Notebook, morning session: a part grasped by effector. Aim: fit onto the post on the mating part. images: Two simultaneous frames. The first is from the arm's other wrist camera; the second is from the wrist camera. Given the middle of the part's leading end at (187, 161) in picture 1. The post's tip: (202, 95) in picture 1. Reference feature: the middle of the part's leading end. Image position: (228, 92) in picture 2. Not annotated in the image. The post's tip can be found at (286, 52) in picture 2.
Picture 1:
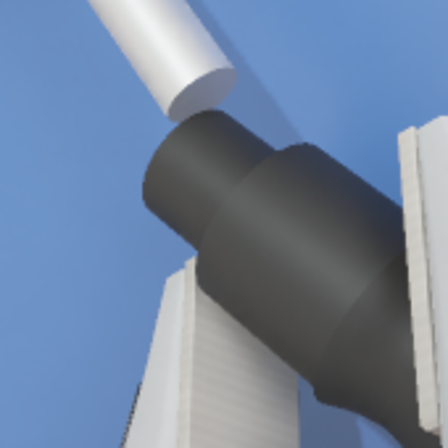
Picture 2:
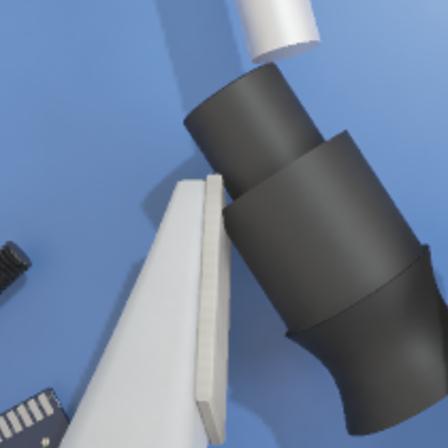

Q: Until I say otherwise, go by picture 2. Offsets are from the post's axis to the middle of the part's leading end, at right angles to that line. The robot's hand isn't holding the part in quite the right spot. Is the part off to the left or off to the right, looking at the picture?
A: It's off to the left.

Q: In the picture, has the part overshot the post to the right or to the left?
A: It has overshot to the left.

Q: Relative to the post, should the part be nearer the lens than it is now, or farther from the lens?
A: Nearer

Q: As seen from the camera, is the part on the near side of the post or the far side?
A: far

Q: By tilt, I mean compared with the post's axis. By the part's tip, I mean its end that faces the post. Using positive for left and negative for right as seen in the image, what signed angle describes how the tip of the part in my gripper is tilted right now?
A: 18.0°

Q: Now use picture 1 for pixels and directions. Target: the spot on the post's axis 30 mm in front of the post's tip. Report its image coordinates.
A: (339, 290)

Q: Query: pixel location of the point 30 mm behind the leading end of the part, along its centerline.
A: (359, 297)

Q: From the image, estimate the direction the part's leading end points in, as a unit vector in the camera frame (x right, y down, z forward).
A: [-0.68, -0.55, 0.48]

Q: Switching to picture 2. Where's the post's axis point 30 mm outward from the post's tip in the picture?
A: (340, 255)

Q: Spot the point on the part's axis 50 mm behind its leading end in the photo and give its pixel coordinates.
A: (415, 381)

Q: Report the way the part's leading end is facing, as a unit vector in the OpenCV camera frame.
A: [-0.54, -0.84, 0.04]

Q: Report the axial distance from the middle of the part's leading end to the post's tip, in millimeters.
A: 3 mm

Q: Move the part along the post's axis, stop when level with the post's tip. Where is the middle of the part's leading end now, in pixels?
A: (222, 72)

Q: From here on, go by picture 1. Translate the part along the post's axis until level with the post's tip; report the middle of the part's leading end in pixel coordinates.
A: (175, 144)
